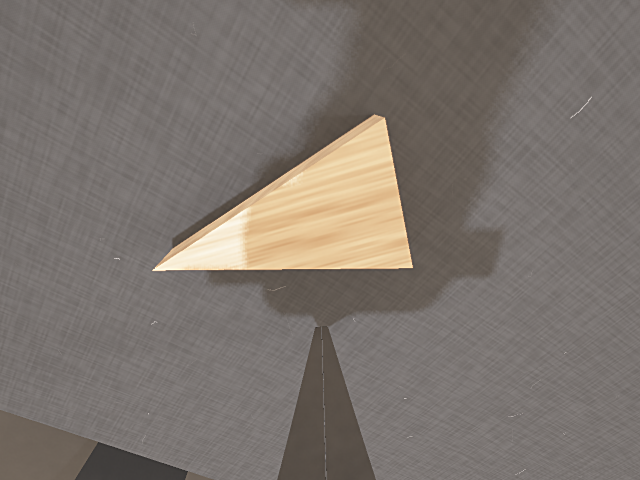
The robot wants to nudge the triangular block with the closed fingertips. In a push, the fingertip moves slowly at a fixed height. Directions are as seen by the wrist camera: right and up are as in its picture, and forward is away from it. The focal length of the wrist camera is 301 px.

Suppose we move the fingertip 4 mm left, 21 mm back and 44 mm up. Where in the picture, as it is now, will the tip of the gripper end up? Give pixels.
(312, 229)

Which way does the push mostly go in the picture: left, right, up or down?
up

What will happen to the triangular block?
It slides along with almost no turn.

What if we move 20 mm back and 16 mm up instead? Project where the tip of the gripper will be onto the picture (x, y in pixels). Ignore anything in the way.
(322, 308)

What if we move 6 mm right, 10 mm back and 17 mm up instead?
(336, 301)

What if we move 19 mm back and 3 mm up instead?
(322, 343)
